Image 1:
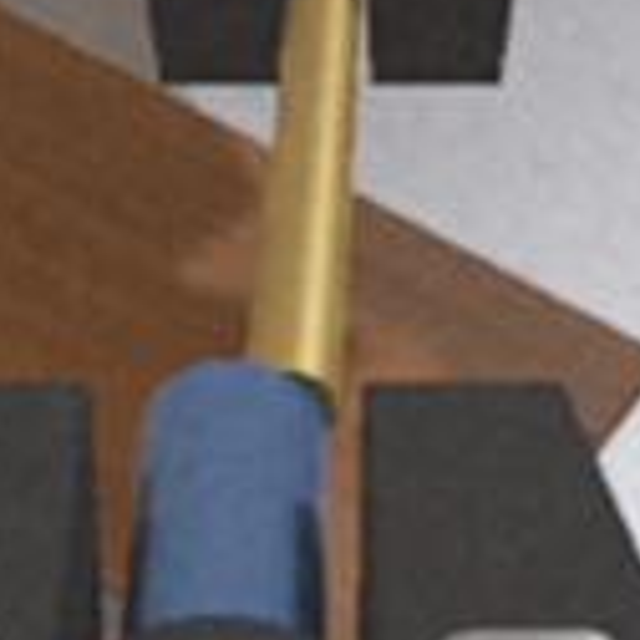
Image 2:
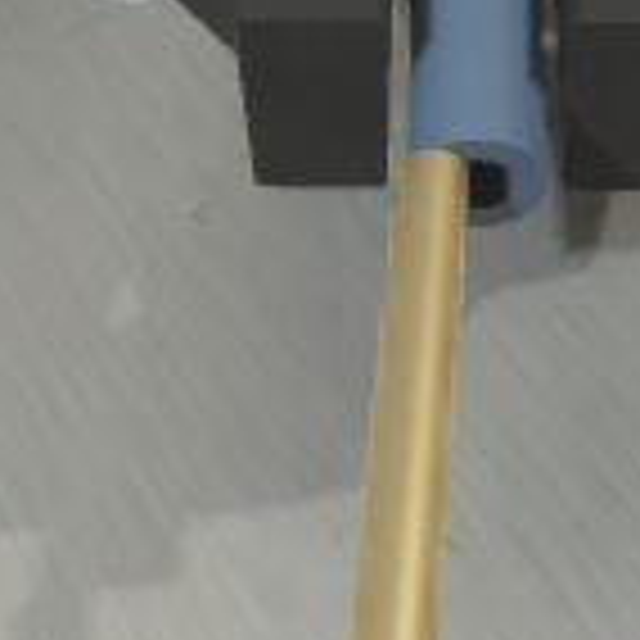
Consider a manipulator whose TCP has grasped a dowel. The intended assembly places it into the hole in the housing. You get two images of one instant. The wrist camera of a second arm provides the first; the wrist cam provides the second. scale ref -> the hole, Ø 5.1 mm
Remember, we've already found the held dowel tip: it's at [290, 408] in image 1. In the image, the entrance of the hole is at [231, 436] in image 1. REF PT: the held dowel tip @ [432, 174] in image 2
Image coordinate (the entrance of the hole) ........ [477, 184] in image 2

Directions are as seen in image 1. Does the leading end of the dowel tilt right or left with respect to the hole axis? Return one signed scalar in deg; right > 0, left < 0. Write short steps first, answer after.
Leading end at [290, 408]
30 mm back along its center line: [318, 80]
If it were straight, that would be at [291, 103]
The difference has a component of 26.8 px right
At about 16.79 px/mm, that's 26.8 / 16.79 = 1.6 mm
Its rear end leans asin(1.6 / 30) = 3° that way, so its leading end points left
Answer: -3
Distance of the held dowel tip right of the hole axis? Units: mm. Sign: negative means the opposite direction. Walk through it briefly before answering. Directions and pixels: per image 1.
Leading end at [290, 408], hole at [231, 436]
Gap along the axis ≈ 0.3 mm
Pushed straight in, it lands at [290, 412]
Its miss has a component of 58.0 px right
Scale that way ≈ 20.83 px/mm
Offset = 58.0 / 20.83 = 2.8 mm
Answer: 2.8
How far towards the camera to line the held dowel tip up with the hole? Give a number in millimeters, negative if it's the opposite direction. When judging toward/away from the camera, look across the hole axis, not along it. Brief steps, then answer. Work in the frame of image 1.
Image 1: leading end at [290, 408], hole at [231, 436]
Image 2: leading end at [432, 174], hole at [477, 184]
Let g be the gap along the axis, d the offset away from image 1's camera, and s the offset to the right in image 1
s ≈ 2.8 mm
In image 1 it looks 1.4 mm out along the axis: 0.61 g - 0.79 d + 0.02 s = 1.4
In image 2 it looks -0.7 mm out along the axis: 0.79 g + 0.61 d = -0.7
Solving: g = 0.3 mm, d = -1.5 mm
Answer: -1.5
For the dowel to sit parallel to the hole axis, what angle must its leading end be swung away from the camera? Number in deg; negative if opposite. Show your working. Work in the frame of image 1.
Leading end at [290, 408]
30 mm back along its center line: [318, 80]
If it were straight, that would be at [291, 103]
The difference has a component of 24.8 px closer to the camera
At about 14.72 px/mm, that's 24.8 / 14.72 = 1.7 mm
Its rear end leans asin(1.7 / 30) = 3° that way, so its leading end points farther from the camera
Answer: -3
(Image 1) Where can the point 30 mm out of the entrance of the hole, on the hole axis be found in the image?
[244, 127]
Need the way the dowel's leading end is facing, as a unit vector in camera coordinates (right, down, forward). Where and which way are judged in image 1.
[-0.05, 0.49, -0.87]
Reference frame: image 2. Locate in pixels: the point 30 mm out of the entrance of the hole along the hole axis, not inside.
[478, 619]
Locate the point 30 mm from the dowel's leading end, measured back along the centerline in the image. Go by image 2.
[396, 597]
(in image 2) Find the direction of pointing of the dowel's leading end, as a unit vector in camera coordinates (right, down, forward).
[0.08, -0.80, 0.60]
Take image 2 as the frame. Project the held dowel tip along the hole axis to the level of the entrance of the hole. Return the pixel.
[432, 170]
